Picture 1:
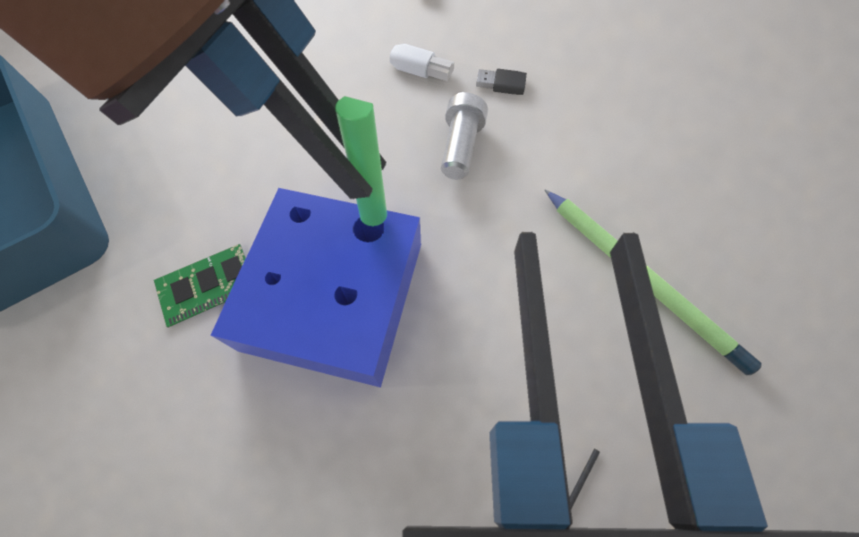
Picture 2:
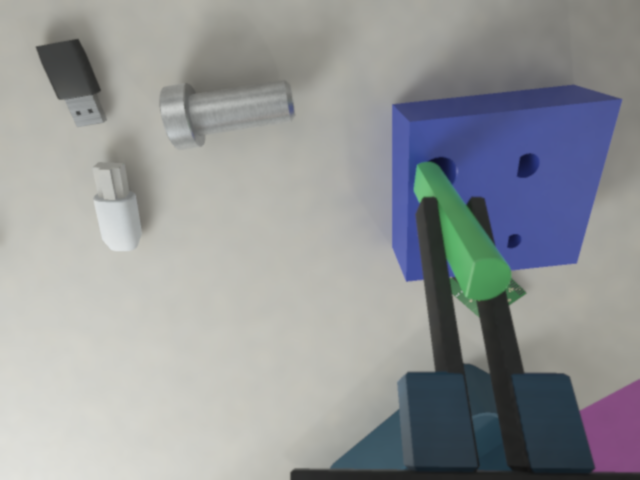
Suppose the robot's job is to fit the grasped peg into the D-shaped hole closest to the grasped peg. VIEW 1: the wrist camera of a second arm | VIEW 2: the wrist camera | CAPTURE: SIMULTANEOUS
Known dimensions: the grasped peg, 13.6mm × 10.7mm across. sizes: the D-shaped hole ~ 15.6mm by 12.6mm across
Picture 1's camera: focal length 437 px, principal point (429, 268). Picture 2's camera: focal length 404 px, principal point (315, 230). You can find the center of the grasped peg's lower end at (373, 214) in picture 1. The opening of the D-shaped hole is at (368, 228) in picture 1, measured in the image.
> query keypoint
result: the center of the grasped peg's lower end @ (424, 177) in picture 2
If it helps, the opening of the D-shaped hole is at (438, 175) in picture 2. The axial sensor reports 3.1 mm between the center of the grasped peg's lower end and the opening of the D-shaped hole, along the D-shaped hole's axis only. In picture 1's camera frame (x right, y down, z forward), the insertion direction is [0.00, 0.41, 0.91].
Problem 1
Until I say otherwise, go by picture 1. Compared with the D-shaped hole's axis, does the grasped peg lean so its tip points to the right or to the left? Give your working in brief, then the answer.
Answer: Tip at (373, 214)
50 mm back along its center line: (360, 142)
If it were straight, that would be at (358, 148)
The difference has a component of 3.9 px to the right
At about 2.52 px/mm, that's 3.9 / 2.52 = 1.5 mm
Its tail end leans asin(1.5 / 50) = 2° that way, so its tip points to the left
Final answer: left

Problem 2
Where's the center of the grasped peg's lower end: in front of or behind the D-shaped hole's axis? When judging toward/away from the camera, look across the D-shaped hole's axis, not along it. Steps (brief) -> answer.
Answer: Picture 1: tip at (373, 214), D-shaped hole at (368, 228)
Picture 2: tip at (424, 177), D-shaped hole at (438, 175)
Let g be the gap along the axis, d the offset away from picture 1's camera, and s the offset to the right in picture 1
s ≈ 4.0 mm
In picture 1 it looks 5.9 mm out along the axis: 0.51 g + 0.86 d - 0.02 s = 5.9
In picture 2 it looks -4.4 mm across the axis (right is positive): -0.99 d + 0.15 s = -4.4
Solving: g = 3.2 mm, d = 5.1 mm
Final answer: behind

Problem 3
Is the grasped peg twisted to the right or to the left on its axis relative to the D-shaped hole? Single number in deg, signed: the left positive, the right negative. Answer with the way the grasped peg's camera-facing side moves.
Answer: 5

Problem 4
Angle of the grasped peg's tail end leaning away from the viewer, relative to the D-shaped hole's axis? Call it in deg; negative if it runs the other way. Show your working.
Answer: If it were straight, the grasped peg would be seen about 32° from end-on
It's seen about 35° from end-on
Its tail end leans 35 - 32 = 3° away from the viewer, so its tip points toward the viewer
Final answer: 3
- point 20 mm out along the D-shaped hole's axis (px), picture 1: (363, 206)
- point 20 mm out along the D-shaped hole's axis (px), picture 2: (455, 195)
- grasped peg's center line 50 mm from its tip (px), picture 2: (462, 242)
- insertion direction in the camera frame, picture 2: [-0.05, -0.49, 0.87]
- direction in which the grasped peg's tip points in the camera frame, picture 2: [0.01, -0.50, 0.87]
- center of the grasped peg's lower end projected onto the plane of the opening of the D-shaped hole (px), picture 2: (422, 174)
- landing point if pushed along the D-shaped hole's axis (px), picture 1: (374, 218)
